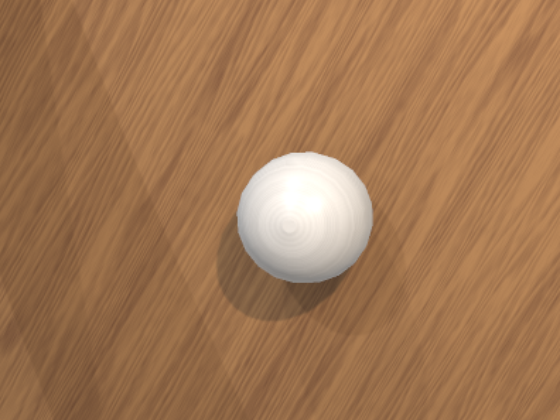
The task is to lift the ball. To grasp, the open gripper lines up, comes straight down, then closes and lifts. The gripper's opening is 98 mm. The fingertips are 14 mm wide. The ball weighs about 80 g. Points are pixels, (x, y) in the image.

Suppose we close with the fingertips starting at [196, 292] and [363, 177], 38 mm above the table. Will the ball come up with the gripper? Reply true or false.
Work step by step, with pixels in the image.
Way in: clear.
The fingers overlap it by 25 mm from their tips.
Width at the pads: 61 mm
Once gripped, the pads press on it about 10° from head-on.
Weight: about 80 g
Center of mass: [306, 217], 1 mm horizontally from the middle of where it's gripped
The pads can hold that.
Answer: true
